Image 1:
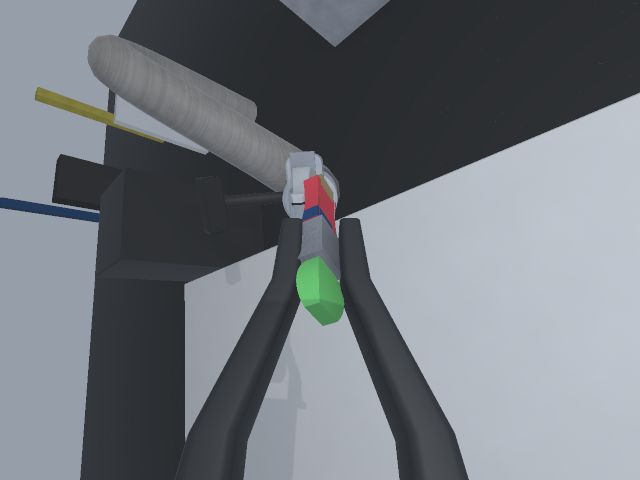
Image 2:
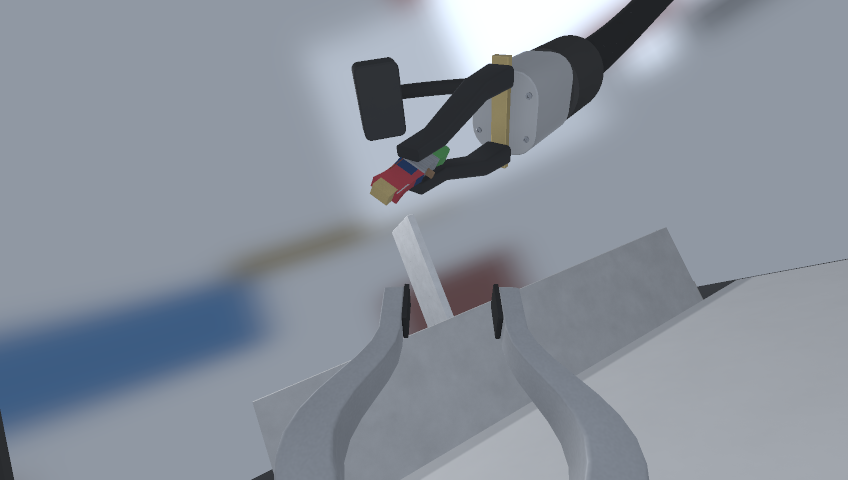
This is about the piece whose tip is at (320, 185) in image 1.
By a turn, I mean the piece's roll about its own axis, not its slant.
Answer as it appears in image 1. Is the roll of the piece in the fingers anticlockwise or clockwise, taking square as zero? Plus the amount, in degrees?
anticlockwise, 28°
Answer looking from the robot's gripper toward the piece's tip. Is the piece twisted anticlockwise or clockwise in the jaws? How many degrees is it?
anticlockwise, 28°
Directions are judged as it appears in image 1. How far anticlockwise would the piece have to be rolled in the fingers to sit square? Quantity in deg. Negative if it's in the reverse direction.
-28
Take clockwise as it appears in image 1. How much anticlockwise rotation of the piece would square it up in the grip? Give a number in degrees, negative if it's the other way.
-28
